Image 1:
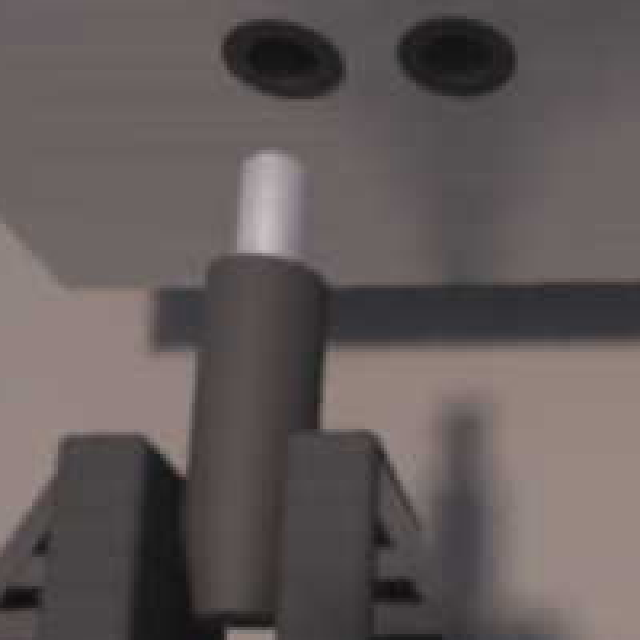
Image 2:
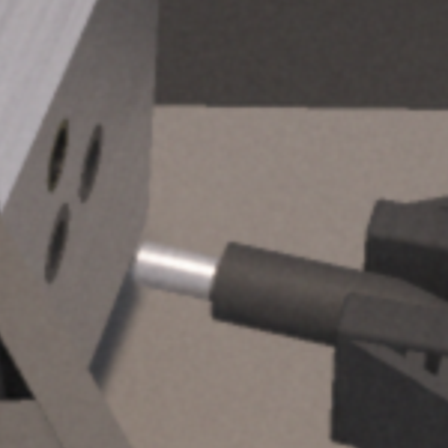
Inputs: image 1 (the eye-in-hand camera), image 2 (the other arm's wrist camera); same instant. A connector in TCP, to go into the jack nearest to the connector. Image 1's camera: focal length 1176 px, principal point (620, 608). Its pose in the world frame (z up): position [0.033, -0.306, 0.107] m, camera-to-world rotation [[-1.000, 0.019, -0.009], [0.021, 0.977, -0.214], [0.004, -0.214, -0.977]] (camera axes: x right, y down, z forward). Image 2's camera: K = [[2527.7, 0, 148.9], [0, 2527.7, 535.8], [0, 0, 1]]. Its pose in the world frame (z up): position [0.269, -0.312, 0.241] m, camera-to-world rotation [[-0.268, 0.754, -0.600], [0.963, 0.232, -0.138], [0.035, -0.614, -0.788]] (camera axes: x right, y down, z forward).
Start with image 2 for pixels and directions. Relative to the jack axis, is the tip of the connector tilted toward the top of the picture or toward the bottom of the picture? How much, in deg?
down, 0.1°
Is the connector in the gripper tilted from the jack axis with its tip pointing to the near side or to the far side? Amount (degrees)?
far side, 2.2°
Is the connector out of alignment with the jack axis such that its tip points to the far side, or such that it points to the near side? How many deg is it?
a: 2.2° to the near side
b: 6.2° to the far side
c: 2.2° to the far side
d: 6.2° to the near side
c
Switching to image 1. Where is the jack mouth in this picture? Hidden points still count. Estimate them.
(284, 61)
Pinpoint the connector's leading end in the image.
(278, 165)
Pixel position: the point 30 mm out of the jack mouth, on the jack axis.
(268, 392)
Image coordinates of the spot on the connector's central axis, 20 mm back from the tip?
(260, 387)
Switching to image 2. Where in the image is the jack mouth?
(57, 243)
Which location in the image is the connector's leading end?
(135, 261)
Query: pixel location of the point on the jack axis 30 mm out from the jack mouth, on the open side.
(295, 297)
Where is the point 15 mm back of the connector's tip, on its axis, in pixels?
(253, 288)
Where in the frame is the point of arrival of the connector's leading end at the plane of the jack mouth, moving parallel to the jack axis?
(57, 243)
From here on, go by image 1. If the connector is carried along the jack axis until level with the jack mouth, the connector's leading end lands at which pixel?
(283, 61)
